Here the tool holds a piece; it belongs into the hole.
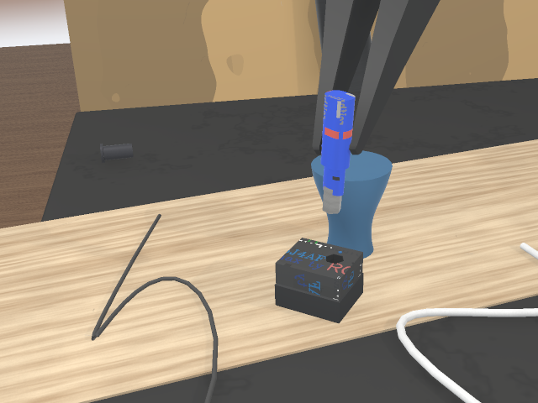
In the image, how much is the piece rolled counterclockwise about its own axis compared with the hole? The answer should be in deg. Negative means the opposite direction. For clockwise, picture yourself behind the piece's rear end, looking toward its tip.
-19

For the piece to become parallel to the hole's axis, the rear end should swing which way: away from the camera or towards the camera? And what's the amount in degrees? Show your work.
Tip at [331, 209]
50 mm back along its center line: [338, 122]
If it were straight, that would be at [332, 120]
The difference has a component of 1.5 px towards the camera
At about 0.66 px/mm, that's 1.5 / 0.66 = 2.3 mm
Its rear end leans asin(2.3 / 50) = 3° that way, so its tip points away from the camera
Answer: 3 deg away

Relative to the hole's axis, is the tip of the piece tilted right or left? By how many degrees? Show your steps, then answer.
Tip at [331, 209]
50 mm back along its center line: [338, 122]
If it were straight, that would be at [332, 120]
The difference has a component of 5.5 px right
At about 2.01 px/mm, that's 5.5 / 2.01 = 2.7 mm
Its rear end leans asin(2.7 / 50) = 3° that way, so its tip points left
Answer: 3 deg left
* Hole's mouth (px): [334, 258]
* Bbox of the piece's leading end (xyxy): [323, 205, 340, 214]
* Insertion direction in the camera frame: [0.03, 0.90, 0.43]
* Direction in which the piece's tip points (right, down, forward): [-0.02, 0.88, 0.48]
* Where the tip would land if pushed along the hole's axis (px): [331, 258]
